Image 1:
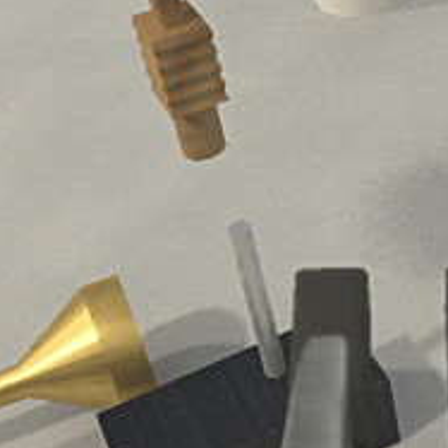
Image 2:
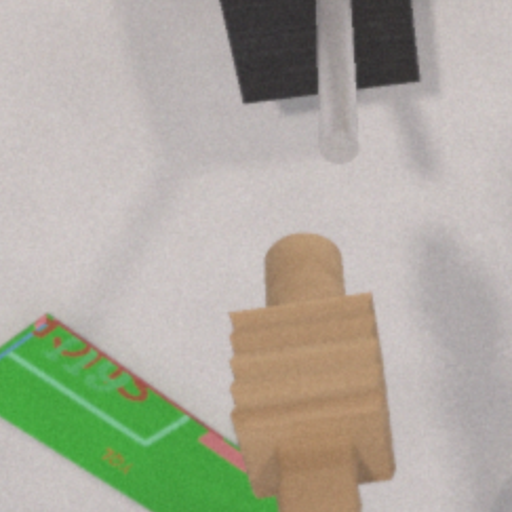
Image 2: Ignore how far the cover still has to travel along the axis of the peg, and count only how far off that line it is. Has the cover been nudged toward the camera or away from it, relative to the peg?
Toward it
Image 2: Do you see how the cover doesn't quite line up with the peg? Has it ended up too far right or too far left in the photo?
It's ended up too far left.
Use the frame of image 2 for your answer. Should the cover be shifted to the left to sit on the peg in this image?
No
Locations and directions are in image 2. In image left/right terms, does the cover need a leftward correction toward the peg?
No
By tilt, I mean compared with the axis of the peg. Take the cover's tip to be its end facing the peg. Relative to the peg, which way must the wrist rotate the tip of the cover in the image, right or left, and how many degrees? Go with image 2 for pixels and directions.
Right, 2 degrees
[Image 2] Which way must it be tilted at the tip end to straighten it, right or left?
right
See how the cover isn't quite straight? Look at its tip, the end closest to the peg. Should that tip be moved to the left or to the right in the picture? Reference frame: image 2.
Right
